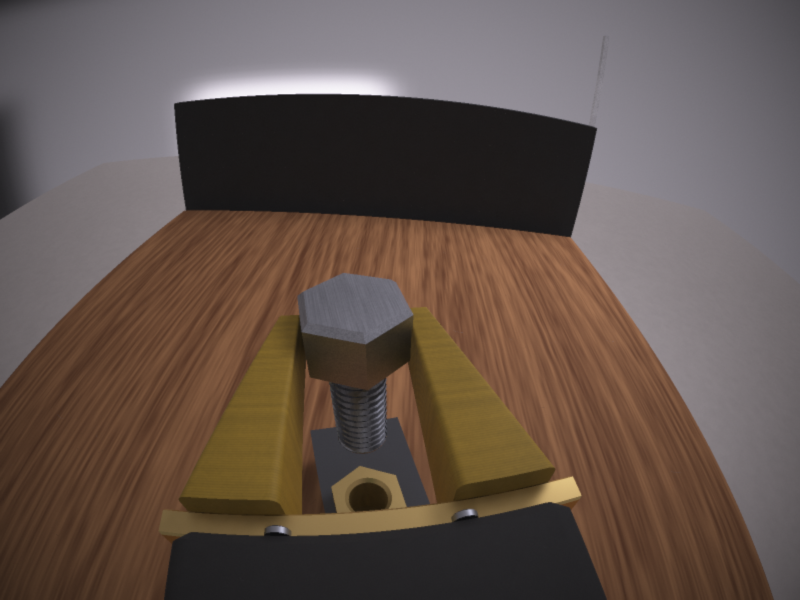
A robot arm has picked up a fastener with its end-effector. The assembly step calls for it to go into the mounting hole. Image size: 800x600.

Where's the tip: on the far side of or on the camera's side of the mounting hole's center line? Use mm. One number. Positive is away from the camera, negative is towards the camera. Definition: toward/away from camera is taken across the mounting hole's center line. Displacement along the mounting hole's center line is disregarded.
-4
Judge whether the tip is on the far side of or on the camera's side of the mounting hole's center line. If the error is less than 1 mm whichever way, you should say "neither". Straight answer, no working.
camera's side
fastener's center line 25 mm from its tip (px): (358,392)
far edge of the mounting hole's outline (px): (368,480)
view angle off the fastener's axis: 36 deg
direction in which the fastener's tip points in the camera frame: [-0.02, 0.83, 0.56]
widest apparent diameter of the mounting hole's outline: 40 px
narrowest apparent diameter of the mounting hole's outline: 34 px
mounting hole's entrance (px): (368,497)
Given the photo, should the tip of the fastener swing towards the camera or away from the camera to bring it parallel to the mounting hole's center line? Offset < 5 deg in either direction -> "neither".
neither
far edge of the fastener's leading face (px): (362,417)
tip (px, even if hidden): (362,434)
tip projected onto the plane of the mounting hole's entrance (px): (362,503)
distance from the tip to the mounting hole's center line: 5 mm
